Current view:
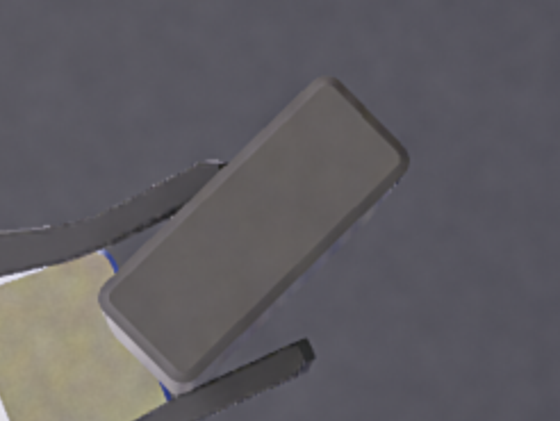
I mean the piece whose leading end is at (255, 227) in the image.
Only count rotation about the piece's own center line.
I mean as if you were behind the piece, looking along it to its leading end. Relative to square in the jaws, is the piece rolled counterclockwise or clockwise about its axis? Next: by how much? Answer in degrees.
Clockwise, 21°
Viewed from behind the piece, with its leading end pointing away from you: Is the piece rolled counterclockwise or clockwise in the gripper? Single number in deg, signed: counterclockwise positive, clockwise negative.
-21
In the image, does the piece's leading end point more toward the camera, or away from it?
Toward
